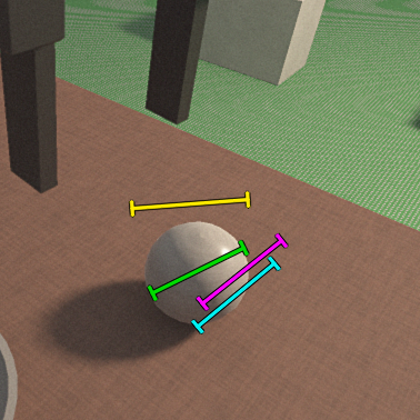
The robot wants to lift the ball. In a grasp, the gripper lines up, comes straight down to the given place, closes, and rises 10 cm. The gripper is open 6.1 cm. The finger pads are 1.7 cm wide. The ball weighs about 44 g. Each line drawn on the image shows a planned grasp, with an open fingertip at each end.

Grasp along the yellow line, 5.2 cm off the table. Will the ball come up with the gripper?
No.
